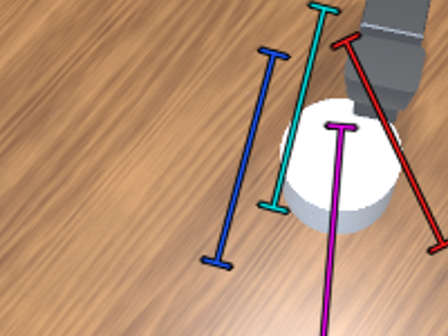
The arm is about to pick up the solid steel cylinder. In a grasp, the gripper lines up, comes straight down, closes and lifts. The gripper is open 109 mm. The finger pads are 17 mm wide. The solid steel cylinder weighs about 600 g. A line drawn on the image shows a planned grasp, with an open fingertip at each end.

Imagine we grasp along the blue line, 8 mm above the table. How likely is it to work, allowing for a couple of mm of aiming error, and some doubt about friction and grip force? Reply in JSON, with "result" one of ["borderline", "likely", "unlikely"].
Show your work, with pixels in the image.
Open fingertips: [216, 263] and [273, 53]
Way in: clear.
Between the pads: nothing. They close 9 mm to the side of it.
Answer: {"result": "unlikely"}
